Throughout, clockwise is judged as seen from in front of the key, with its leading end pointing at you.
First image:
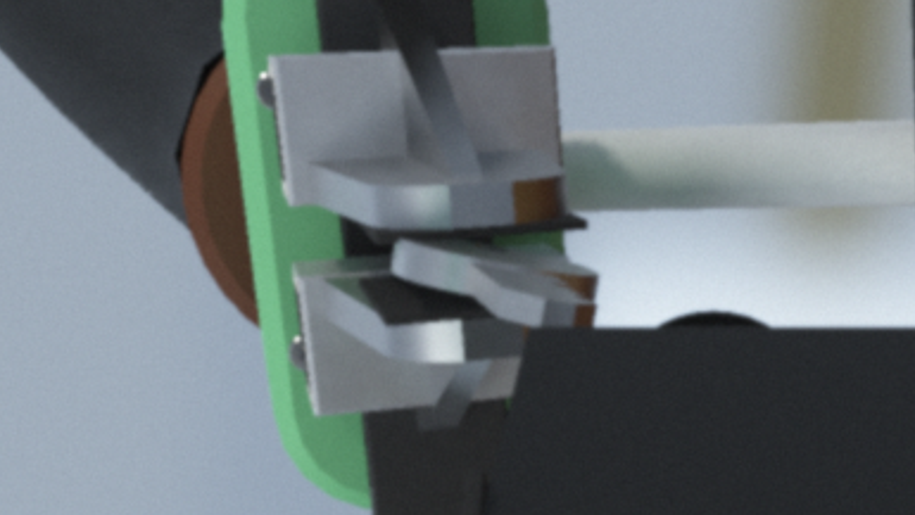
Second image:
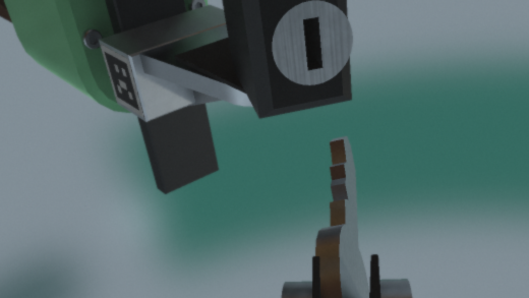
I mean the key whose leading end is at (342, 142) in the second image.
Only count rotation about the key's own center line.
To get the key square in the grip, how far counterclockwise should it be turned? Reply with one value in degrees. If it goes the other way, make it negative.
+14
